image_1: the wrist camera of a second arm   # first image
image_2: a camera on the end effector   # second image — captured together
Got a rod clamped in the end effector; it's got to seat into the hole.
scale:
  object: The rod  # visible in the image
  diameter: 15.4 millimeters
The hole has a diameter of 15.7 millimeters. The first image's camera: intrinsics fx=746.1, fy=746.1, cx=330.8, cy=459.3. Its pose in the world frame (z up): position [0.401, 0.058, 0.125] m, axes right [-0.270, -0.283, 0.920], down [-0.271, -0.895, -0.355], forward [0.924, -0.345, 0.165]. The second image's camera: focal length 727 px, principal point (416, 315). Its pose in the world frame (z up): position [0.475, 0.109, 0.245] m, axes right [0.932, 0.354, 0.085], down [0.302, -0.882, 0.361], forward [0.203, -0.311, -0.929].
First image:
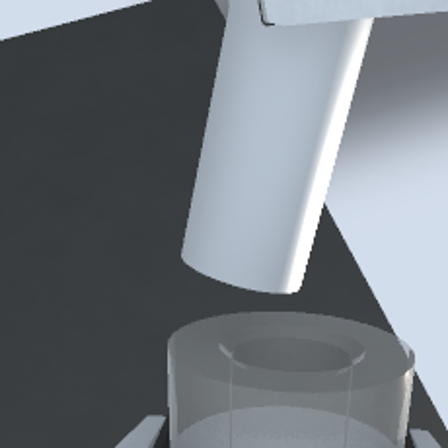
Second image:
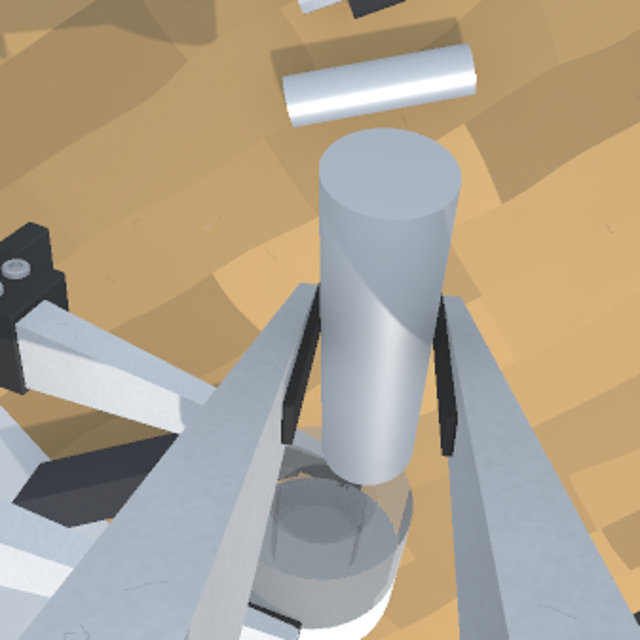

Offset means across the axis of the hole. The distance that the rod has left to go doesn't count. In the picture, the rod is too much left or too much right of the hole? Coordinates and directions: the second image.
Too much right

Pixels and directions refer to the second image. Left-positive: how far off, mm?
-6 mm

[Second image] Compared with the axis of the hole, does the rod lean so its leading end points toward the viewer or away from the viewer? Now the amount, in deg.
Away, 12°

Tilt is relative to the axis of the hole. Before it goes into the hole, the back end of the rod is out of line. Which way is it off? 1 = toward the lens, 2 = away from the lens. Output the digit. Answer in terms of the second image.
1

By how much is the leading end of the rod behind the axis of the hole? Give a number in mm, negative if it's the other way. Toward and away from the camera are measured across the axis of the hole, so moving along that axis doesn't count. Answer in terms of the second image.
6

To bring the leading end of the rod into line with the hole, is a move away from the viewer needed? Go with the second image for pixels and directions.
No

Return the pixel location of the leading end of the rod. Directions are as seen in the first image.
(241, 269)

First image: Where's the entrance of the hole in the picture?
(292, 346)

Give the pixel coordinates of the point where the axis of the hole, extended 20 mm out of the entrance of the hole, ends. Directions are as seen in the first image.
(301, 179)

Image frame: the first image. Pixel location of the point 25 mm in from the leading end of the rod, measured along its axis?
(292, 55)

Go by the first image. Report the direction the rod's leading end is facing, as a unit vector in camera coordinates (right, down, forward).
[-0.28, 0.85, 0.45]

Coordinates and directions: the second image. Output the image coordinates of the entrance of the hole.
(321, 495)

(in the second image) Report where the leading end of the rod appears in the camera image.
(367, 443)

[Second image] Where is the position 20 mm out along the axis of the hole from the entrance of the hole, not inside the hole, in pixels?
(334, 413)

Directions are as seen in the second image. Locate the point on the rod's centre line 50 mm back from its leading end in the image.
(386, 224)

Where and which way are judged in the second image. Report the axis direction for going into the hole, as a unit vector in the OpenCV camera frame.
[-0.17, 0.77, 0.61]

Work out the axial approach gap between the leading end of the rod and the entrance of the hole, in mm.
8 mm

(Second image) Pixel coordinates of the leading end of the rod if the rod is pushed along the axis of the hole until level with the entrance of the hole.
(361, 474)

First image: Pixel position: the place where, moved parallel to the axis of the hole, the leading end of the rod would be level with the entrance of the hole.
(240, 331)
